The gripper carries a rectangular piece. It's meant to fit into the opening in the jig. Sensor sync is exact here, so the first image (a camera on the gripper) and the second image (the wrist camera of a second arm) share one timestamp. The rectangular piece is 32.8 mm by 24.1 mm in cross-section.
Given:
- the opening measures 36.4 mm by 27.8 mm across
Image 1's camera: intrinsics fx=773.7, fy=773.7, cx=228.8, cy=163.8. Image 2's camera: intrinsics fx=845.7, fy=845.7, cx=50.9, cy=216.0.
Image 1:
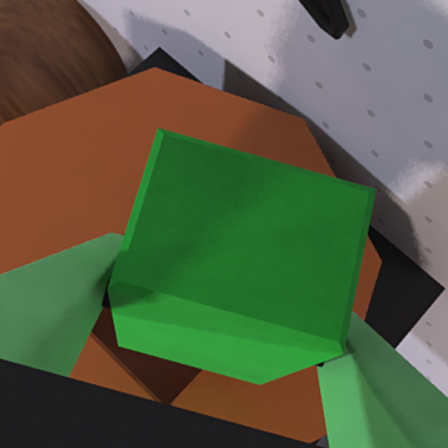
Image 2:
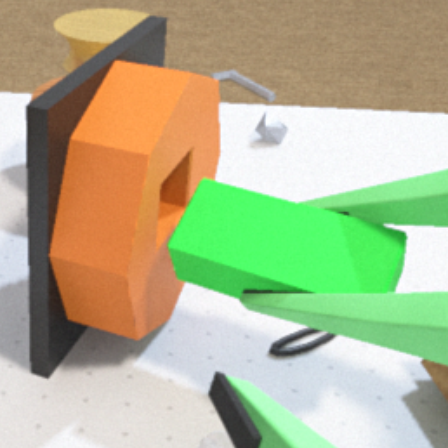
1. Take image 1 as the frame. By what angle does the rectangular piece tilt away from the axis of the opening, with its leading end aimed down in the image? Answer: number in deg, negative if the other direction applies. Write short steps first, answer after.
Leading end at (202, 313)
50 mm back along its center line: (227, 272)
If it were straight, that would be at (205, 250)
The difference has a component of 20.5 px down in the image
At about 5.69 px/mm, that's 20.5 / 5.69 = 3.6 mm
Its rear end leans asin(3.6 / 50) = 4° that way, so its leading end points up in the image
Final answer: -4
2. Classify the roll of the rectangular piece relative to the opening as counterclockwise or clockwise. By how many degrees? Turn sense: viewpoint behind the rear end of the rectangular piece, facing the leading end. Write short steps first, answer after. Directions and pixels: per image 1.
Across its leading end, its midline runs from (139, 296) to (266, 331)
Matched to the opening, that would run from (155, 268) to (250, 360)
So it's rolled about 29° counterclockwise
Final answer: 29° counterclockwise
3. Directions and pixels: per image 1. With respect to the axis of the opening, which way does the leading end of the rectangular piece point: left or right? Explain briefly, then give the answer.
Leading end at (202, 313)
50 mm back along its center line: (227, 272)
If it were straight, that would be at (205, 250)
The difference has a component of 22.3 px right
At about 5.87 px/mm, that's 22.3 / 5.87 = 3.8 mm
Its rear end leans asin(3.8 / 50) = 4° that way, so its leading end points left
Final answer: Left
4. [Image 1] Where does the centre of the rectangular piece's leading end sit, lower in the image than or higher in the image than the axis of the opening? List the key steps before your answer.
Leading end at (202, 313), opening at (154, 309)
Gap along the axis ≈ 9.3 mm
Pushed straight in, it lands at (202, 322)
Its miss has a component of 11.9 px down in the image
Scale that way ≈ 4.12 px/mm
Offset = 11.9 / 4.12 = 2.9 mm
Final answer: Lower
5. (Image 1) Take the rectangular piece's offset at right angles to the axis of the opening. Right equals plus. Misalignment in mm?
11.8 mm
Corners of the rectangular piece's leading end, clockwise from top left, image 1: (152, 251), (276, 286), (255, 378), (125, 342)
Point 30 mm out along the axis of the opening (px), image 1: (146, 277)
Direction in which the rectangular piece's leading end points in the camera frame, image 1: [-0.11, 0.32, 0.94]
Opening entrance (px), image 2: (175, 197)
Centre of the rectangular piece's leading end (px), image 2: (187, 228)
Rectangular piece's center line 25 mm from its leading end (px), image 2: (249, 246)
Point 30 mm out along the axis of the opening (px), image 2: (249, 214)
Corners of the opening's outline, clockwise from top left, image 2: (192, 148), (187, 208), (156, 249), (161, 185)
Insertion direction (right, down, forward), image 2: [-0.89, -0.22, 0.39]
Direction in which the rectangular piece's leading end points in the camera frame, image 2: [-0.84, -0.27, 0.47]
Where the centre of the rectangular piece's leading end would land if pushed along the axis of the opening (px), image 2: (164, 222)
